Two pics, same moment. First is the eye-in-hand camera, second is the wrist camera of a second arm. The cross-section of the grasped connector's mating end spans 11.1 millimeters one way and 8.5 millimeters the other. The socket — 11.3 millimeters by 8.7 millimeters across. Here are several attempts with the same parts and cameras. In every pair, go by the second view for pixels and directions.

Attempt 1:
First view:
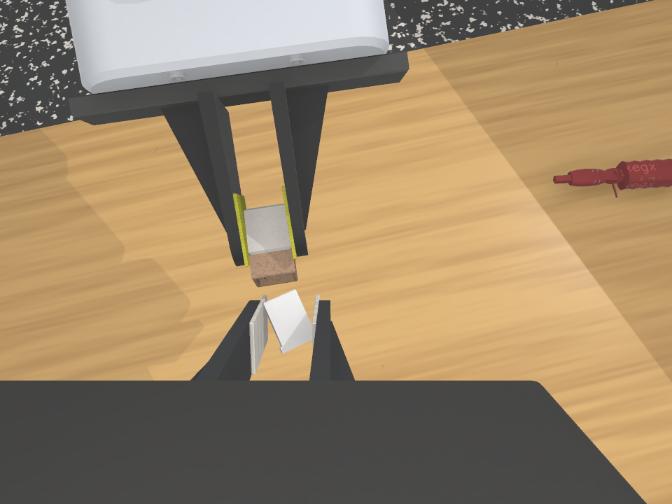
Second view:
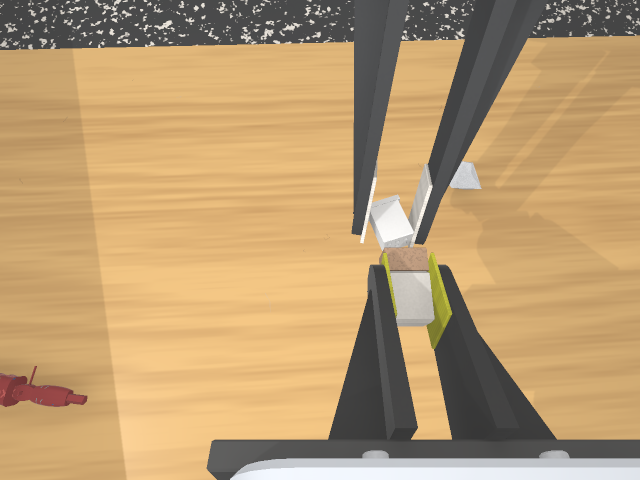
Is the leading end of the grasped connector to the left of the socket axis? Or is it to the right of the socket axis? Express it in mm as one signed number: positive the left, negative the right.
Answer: +1

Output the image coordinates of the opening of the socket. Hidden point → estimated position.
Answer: (401, 252)

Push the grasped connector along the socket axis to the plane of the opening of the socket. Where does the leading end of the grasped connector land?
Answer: (399, 256)

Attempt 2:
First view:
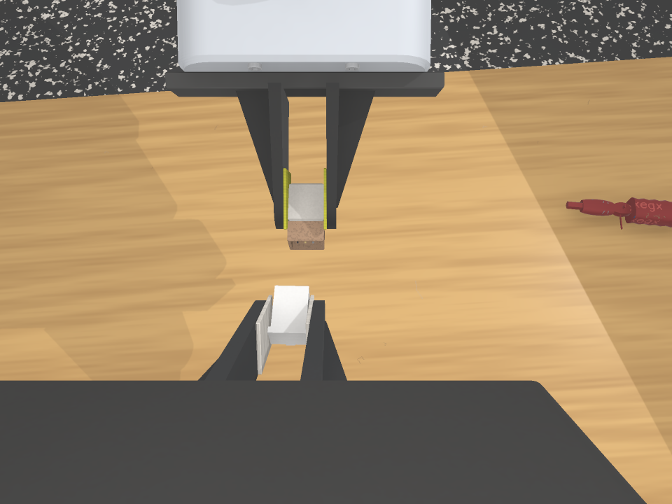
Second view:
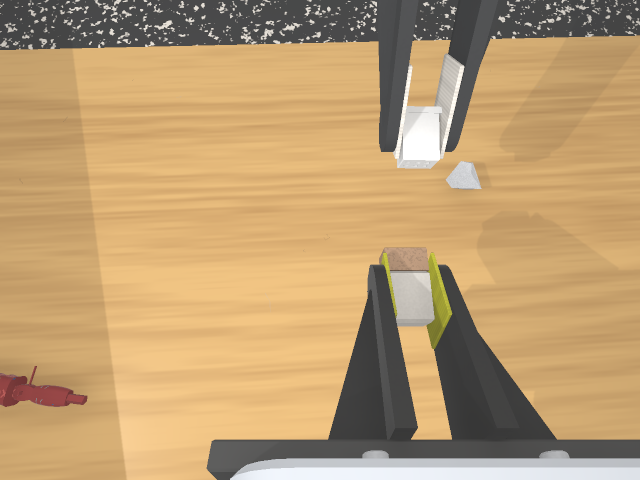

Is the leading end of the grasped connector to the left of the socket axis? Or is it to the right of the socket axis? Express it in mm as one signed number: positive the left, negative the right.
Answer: -8

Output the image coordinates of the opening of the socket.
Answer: (401, 252)

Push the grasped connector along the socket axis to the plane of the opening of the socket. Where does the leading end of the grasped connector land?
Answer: (425, 232)
